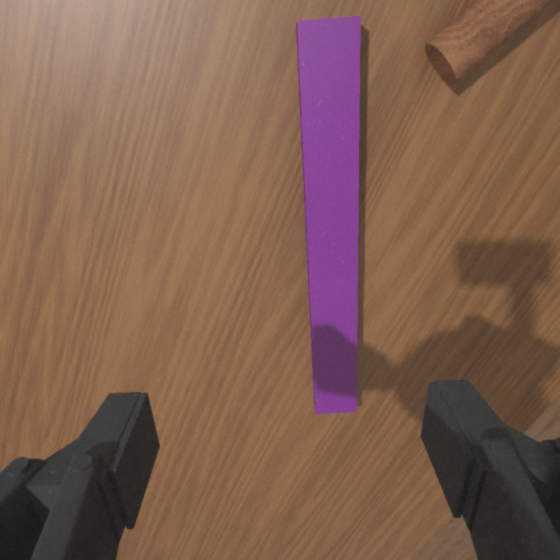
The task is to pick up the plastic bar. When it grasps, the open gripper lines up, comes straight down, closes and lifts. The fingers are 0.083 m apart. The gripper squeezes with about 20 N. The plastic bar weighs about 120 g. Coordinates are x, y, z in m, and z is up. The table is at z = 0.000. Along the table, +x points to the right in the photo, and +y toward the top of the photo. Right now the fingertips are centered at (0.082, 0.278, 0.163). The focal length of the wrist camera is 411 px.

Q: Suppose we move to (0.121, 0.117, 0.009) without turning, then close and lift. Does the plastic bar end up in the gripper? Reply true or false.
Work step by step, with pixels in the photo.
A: Open fingertips: (278, 427) and (379, 423)
Their height above the table: 0.009 m
Way in: clear.
Between the pads: nothing. They close 0.007 m to the side of it.
Answer: false
